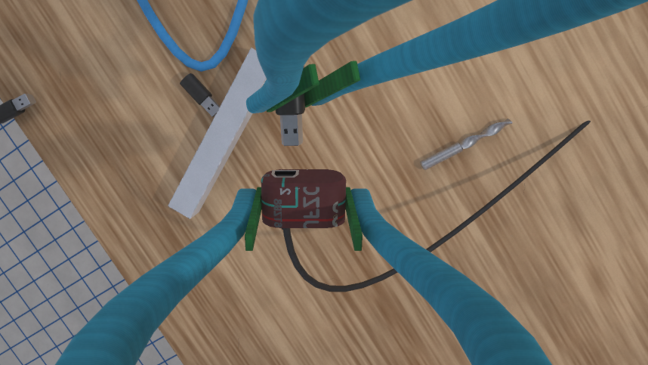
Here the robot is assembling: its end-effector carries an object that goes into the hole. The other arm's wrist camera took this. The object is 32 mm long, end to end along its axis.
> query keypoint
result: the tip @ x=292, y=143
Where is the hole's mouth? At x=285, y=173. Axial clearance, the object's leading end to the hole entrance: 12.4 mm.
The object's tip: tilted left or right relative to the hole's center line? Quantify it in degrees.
2.6° right
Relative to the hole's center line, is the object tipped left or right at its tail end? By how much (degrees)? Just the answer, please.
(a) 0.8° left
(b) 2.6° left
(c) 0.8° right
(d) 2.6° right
b
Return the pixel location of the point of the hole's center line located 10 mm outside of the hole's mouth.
x=284, y=149
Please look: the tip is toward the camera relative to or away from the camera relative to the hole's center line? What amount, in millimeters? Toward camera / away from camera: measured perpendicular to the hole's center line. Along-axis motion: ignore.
1.2 mm toward
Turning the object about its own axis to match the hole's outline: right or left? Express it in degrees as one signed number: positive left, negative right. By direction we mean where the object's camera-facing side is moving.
-3.6
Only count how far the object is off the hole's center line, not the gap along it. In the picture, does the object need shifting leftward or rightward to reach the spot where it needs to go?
It needs shifting leftward.
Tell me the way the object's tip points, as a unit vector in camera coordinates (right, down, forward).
[0.05, 0.96, 0.29]
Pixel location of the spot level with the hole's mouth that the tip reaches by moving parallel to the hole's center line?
x=292, y=174
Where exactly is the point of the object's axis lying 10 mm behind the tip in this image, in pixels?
x=290, y=118
